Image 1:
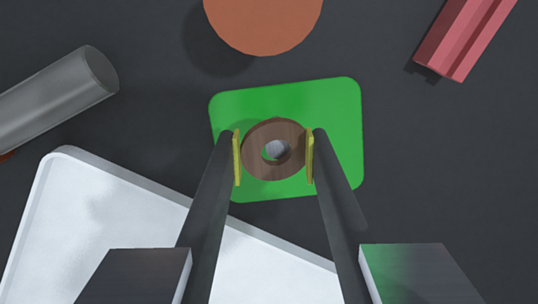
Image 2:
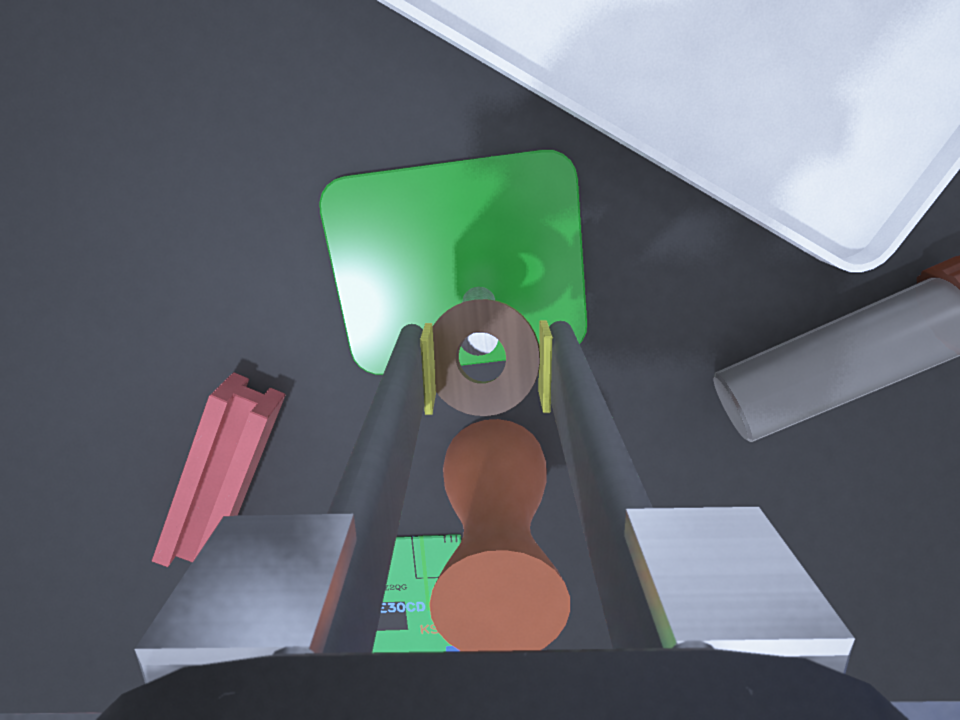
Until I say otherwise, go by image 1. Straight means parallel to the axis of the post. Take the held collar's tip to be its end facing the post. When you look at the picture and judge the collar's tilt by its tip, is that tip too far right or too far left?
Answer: The tip is too far left.
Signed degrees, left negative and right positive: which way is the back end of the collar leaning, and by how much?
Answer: +10°
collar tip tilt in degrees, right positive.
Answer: -10
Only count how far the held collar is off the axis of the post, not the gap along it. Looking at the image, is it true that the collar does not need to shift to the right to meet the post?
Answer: No
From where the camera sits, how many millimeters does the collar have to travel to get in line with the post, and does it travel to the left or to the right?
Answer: 1.4 mm, to the right
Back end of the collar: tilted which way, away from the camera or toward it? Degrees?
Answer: Away from the camera, 15°
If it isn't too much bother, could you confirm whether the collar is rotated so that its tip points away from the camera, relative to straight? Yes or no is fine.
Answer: No
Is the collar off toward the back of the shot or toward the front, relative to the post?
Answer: Toward the front
